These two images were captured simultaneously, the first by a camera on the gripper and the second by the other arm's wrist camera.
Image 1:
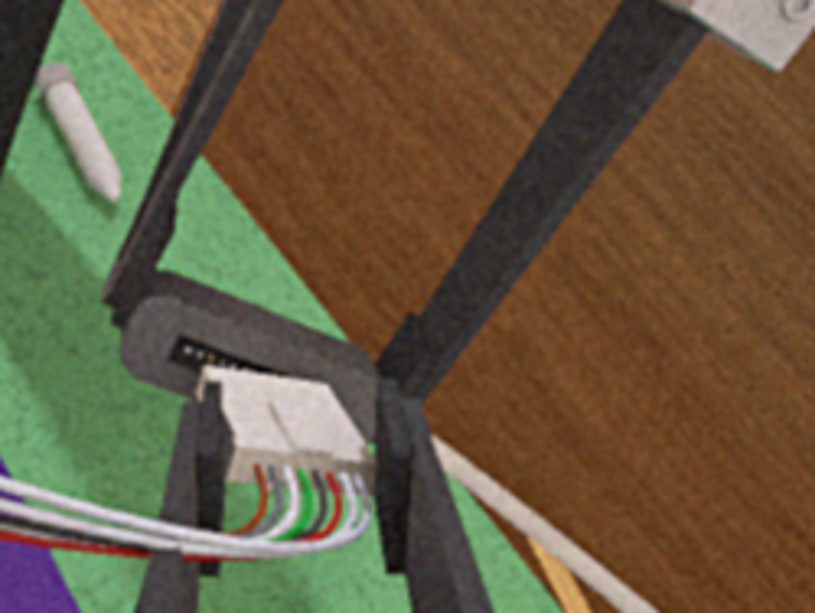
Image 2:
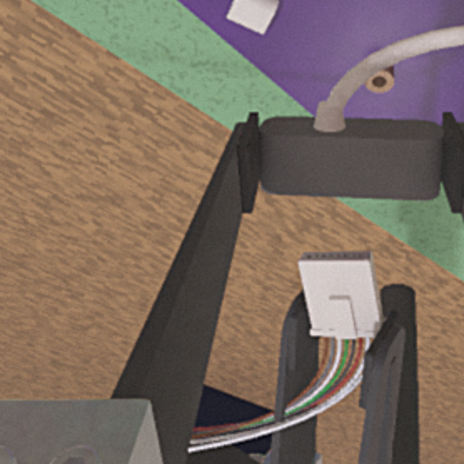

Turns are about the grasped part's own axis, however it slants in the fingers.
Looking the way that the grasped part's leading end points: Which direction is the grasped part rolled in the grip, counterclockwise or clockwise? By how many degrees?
Clockwise, 17 degrees
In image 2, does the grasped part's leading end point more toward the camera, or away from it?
Toward
